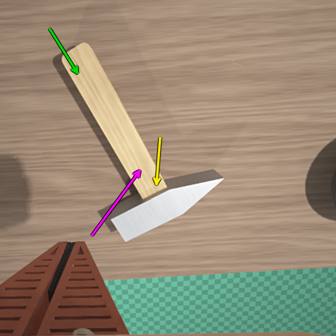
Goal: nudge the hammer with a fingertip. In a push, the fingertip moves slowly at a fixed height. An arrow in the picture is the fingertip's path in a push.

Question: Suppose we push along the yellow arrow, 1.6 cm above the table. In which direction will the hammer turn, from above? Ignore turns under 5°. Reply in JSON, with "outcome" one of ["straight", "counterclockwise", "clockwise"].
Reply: {"outcome": "counterclockwise"}
